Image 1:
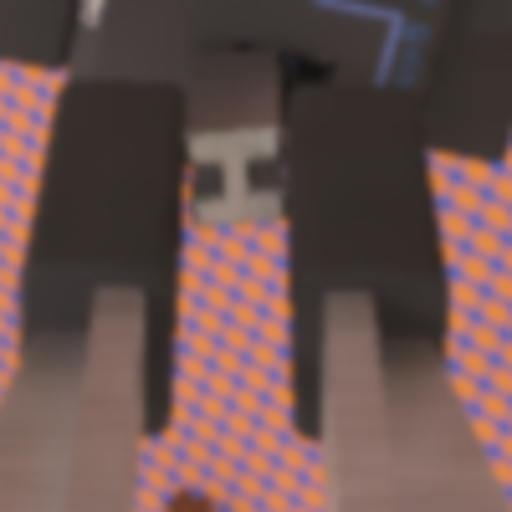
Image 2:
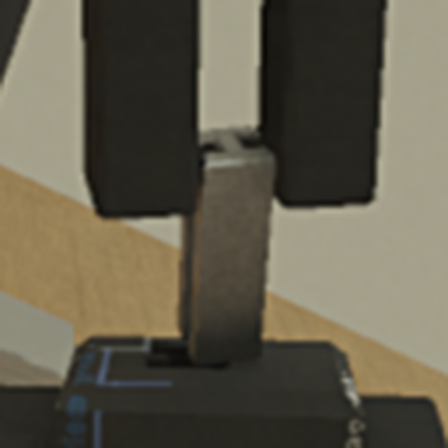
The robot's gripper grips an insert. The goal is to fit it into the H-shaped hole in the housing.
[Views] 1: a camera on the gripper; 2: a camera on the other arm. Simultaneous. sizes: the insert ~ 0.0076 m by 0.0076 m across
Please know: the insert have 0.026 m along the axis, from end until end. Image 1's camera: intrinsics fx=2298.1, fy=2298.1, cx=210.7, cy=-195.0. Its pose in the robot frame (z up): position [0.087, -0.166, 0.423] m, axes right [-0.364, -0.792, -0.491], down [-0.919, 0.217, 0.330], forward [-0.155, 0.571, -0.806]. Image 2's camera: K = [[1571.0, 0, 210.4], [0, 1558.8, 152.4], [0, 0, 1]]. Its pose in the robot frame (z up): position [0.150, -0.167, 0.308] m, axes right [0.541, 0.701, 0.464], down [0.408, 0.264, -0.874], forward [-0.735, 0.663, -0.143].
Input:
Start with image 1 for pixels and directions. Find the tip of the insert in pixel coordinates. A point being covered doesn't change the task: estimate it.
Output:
(237, 91)

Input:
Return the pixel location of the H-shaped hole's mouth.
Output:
(275, 94)

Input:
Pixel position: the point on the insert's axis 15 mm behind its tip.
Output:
(236, 140)

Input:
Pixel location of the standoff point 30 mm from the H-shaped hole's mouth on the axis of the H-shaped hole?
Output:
(259, 313)

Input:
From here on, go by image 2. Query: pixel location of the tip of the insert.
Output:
(218, 344)

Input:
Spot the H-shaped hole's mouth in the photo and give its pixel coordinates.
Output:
(186, 355)

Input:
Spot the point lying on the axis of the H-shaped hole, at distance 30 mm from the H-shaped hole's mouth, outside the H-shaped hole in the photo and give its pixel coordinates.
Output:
(192, 89)

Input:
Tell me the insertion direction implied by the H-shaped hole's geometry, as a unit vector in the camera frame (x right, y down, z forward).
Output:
[-0.03, 0.99, 0.17]

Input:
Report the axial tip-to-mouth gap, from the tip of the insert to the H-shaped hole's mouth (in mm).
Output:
1

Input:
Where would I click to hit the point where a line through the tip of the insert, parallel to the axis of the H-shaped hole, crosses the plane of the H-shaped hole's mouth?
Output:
(218, 357)

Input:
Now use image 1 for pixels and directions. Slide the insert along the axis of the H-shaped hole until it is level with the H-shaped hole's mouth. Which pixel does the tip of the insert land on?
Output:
(238, 81)

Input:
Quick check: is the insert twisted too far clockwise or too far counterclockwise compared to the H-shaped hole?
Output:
counterclockwise

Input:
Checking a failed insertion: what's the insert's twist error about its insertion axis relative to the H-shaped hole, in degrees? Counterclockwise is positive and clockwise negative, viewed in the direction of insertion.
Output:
18°

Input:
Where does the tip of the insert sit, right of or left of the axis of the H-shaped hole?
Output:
Left

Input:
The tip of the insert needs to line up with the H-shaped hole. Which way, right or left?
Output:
Right

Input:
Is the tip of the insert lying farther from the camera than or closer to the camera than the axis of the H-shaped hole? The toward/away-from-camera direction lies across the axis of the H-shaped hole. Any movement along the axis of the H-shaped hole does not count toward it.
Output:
Closer

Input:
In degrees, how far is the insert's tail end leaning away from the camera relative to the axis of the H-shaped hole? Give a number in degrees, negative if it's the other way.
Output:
-19

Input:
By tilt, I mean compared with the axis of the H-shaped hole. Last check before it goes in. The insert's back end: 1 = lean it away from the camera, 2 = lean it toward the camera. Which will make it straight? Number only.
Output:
1

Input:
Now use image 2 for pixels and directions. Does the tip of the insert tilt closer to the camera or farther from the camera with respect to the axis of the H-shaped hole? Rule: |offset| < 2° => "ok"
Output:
Farther

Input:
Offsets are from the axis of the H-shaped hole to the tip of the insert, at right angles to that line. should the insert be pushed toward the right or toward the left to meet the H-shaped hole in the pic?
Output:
toward the left

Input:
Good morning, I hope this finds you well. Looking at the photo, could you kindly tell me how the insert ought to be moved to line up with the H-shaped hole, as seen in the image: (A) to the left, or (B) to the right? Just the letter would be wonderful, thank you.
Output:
A
